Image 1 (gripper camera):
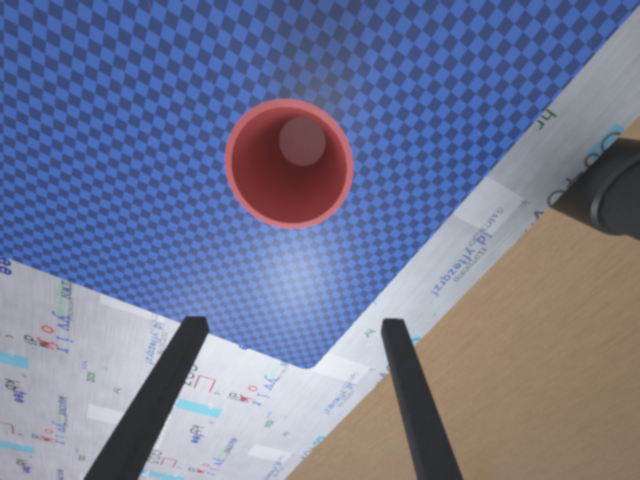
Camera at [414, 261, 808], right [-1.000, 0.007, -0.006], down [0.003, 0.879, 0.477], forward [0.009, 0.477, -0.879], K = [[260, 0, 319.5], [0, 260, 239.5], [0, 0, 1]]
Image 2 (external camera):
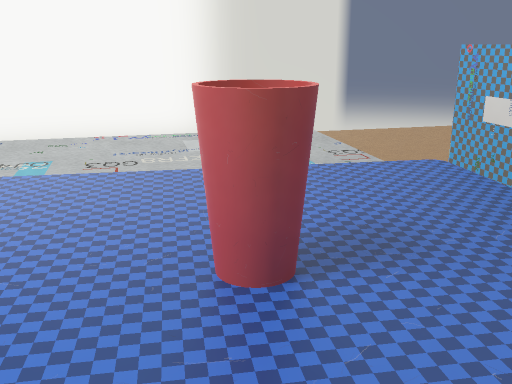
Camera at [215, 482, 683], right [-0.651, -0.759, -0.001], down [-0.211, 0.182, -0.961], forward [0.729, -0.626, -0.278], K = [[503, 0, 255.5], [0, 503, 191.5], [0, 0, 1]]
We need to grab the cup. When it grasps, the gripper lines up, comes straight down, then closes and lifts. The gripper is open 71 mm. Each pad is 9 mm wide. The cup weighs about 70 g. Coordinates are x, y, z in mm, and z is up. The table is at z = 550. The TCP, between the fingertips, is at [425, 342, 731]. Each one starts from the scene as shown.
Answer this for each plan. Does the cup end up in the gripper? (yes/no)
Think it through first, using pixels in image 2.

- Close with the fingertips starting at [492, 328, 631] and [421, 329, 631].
Open fingertips: [153, 132] and [219, 149]
Their height above the table: 81 mm
Way in: a finger hits the cup at [235, 88].
Answer: no

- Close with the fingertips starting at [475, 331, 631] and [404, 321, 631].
Open fingertips: [163, 137] and [252, 153]
Their height above the table: 81 mm
Way in: a finger hits the cup at [259, 88].
Answer: no
